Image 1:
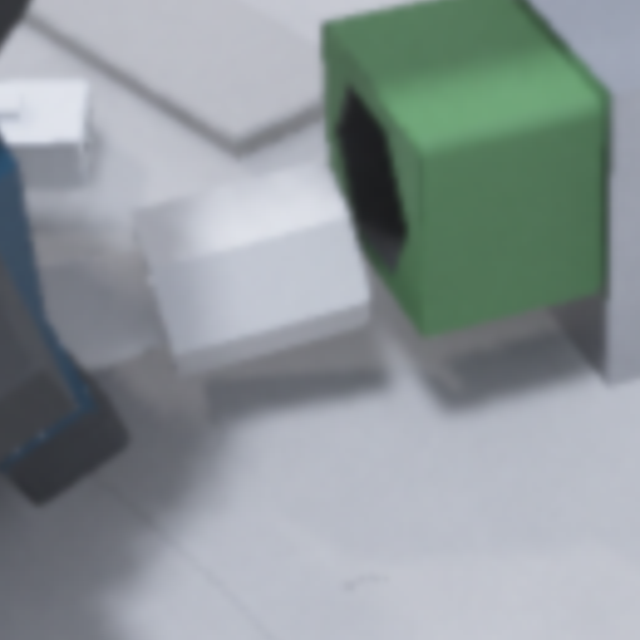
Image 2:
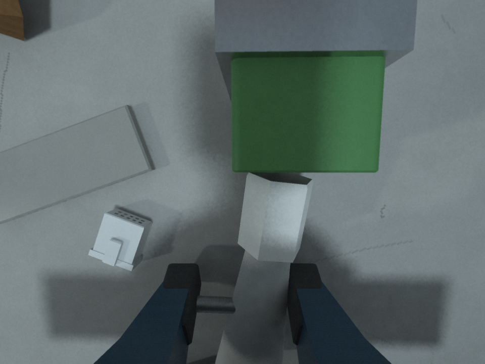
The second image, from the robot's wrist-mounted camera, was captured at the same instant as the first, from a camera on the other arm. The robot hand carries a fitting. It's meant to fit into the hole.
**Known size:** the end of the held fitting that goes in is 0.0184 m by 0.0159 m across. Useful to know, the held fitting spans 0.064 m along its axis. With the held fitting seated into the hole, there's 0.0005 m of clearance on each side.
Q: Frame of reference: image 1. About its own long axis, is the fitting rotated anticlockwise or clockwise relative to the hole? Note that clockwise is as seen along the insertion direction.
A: clockwise
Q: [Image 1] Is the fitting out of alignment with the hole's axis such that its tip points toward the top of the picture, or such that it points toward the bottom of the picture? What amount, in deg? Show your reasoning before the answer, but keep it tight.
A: Tip at x=348, y=242
20 mm back along its center line: x=161, y=293
If it were straight, that would be at x=163, y=287
The difference has a component of 5.4 px toward the bottom of the picture
At about 9.81 px/mm, that's 5.4 / 9.81 = 0.6 mm
Its back end leans asin(0.6 / 20) = 2° that way, so its tip points toward the top of the picture
=> 2° up
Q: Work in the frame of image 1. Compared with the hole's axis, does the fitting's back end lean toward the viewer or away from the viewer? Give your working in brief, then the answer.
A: If it were straight, the fitting would be seen about 74° from end-on
It's seen about 84° from end-on
Its back end leans 84 - 74 = 10° away from the viewer, so its tip points toward the viewer
=> away
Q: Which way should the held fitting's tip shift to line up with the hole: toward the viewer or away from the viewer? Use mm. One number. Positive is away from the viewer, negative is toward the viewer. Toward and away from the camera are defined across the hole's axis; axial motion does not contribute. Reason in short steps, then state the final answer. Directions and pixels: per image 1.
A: Image 1: tip at x=348, y=242, hole at x=371, y=179
Image 2: tip at x=281, y=175, hole at x=293, y=169
Let g be the gap along the axis, d the offset away from image 1's camera, and s the offset downward in image 1
s ≈ 5.8 mm
In image 1 it looks 3.9 mm out along the axis: 0.96 g + 0.29 d = 3.9
In image 2 it looks -3.2 mm across the axis (right is positive): -0.91 d + 0.42 s = -3.2
Solving: g = 2.2 mm, d = 6.2 mm
=> -6.2
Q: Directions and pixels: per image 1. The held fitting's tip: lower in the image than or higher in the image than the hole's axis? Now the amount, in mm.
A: 5.8 mm lower
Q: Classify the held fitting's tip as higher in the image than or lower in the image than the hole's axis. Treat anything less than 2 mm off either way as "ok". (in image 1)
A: lower
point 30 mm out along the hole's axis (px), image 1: x=85, y=247
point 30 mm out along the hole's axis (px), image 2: x=290, y=291
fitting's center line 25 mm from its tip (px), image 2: x=267, y=258
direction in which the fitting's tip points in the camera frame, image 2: [0.13, -0.96, -0.24]
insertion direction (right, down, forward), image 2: [0.00, -0.99, -0.11]
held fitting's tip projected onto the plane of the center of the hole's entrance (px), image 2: x=281, y=167
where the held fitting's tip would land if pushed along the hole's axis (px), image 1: x=368, y=237
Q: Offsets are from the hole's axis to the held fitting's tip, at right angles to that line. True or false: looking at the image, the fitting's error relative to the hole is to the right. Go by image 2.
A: False
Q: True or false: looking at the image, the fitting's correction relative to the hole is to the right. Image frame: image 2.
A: True
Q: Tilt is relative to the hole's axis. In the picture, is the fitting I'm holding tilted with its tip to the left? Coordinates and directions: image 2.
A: No
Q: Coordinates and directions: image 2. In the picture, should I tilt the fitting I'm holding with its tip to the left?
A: Yes
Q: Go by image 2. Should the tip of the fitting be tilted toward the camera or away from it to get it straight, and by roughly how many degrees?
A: Away from the camera, 6°
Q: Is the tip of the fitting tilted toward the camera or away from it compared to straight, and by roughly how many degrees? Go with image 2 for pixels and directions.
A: Toward the camera, 6°
